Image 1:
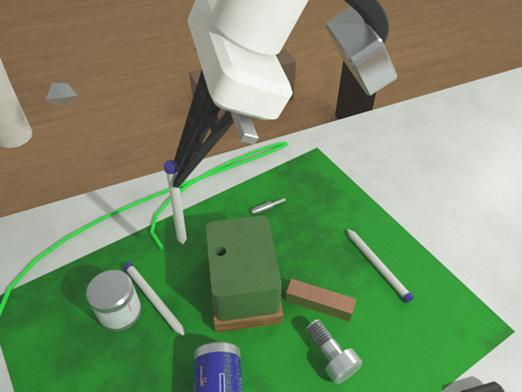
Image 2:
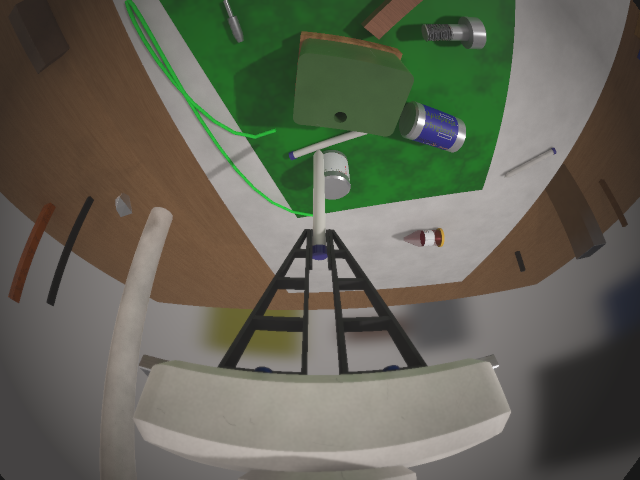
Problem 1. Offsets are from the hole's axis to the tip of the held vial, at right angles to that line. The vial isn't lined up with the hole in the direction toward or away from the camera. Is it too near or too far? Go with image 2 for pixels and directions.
Too far
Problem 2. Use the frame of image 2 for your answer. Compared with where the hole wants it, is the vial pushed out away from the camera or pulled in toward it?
Pushed out
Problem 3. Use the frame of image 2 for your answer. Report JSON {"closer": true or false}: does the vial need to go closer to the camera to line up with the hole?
{"closer": true}
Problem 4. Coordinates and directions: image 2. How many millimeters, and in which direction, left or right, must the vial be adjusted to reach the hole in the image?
18.7 mm, right
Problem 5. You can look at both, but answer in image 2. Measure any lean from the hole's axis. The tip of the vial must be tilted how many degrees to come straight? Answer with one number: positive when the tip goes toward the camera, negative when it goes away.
+1.9°
